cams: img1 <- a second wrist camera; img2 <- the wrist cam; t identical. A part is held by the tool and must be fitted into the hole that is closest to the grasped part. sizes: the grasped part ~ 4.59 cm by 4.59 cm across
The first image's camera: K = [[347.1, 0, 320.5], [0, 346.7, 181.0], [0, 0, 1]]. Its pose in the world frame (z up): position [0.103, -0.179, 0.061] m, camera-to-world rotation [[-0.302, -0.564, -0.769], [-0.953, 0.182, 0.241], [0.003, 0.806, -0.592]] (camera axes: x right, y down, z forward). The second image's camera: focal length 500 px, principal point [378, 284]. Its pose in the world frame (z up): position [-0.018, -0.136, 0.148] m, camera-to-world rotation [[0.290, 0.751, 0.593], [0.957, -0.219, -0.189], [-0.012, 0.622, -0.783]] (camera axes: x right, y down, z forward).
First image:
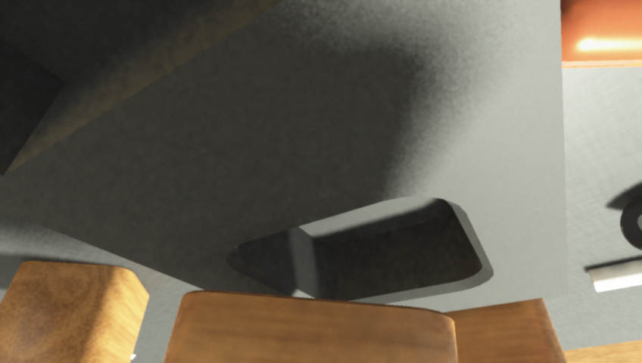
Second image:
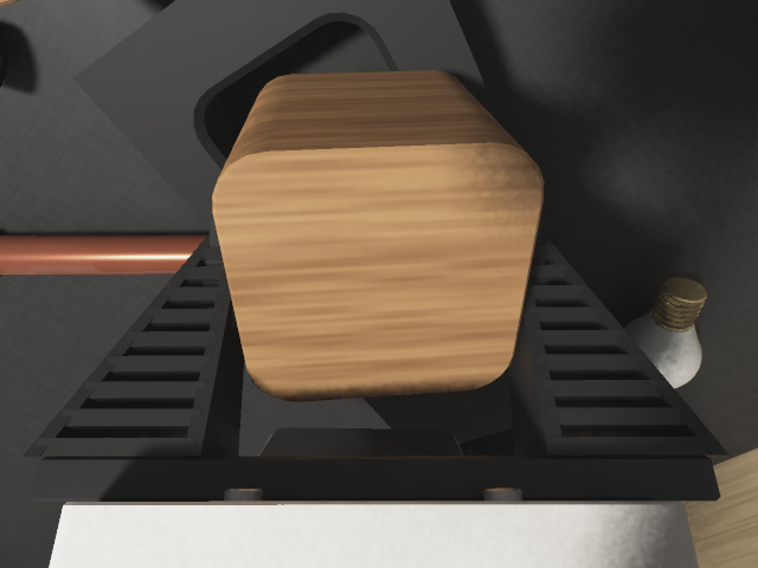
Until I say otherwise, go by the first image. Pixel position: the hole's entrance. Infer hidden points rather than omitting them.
[365, 271]

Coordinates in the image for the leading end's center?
[317, 324]

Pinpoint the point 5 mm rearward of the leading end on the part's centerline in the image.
[315, 351]

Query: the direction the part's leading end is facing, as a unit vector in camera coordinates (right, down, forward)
[0.09, -0.85, 0.53]

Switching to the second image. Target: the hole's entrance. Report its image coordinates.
[322, 150]

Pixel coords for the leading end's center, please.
[365, 177]

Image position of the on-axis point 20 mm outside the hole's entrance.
[313, 188]

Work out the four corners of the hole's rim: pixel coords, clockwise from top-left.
[185, 115], [354, 5], [448, 183], [300, 255]

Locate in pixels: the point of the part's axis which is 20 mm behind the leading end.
[370, 215]

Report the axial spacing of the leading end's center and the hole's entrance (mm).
12.0

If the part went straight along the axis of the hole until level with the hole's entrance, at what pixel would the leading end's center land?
[366, 155]

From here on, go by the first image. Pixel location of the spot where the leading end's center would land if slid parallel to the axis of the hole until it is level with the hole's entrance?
[317, 269]

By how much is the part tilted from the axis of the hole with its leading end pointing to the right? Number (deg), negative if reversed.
5

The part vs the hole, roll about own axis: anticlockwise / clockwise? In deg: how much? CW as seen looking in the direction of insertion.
29 degrees clockwise

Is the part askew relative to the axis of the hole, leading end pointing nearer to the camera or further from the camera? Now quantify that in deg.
4 degrees nearer

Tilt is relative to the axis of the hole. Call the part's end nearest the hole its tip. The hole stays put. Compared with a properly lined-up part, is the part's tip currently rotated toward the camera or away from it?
The tip is rotated 4° toward the camera.

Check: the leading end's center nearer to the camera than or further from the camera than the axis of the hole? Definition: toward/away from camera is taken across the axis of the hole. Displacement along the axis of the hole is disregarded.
Nearer

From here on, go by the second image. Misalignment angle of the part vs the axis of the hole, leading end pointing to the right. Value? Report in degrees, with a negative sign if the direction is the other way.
-4
